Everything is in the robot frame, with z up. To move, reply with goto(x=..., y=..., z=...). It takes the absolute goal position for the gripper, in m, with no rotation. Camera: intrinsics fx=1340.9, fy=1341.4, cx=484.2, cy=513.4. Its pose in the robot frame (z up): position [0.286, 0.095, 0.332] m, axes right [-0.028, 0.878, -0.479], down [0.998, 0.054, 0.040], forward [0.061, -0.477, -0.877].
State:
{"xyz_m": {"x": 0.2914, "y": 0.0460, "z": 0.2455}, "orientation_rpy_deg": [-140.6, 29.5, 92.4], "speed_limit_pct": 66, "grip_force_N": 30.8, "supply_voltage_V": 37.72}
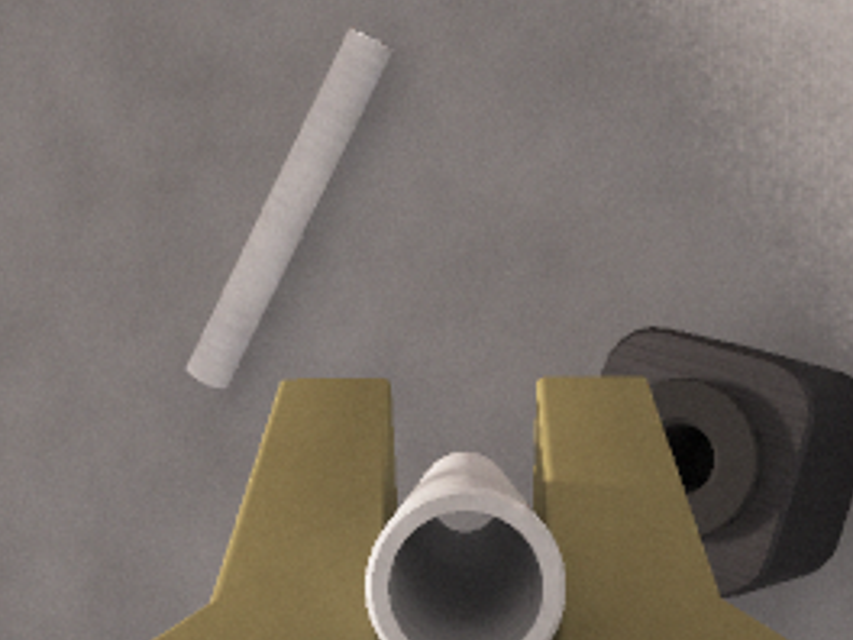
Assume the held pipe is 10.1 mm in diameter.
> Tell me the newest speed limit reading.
66%

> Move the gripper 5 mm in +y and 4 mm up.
goto(x=0.2914, y=0.0510, z=0.2495)

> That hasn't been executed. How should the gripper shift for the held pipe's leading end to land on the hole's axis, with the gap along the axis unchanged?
goto(x=0.2875, y=0.0453, z=0.2455)
